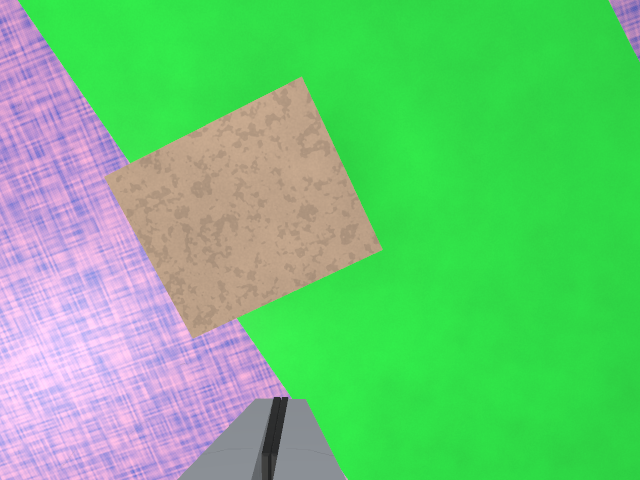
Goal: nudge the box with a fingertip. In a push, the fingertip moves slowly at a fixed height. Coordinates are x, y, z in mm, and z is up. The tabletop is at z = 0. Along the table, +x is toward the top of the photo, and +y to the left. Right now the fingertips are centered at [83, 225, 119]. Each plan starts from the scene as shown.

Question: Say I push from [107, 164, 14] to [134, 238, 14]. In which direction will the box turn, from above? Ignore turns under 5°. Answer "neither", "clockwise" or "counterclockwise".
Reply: counterclockwise

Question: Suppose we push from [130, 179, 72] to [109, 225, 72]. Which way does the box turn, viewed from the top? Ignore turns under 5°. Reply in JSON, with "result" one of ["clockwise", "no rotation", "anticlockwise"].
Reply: {"result": "clockwise"}
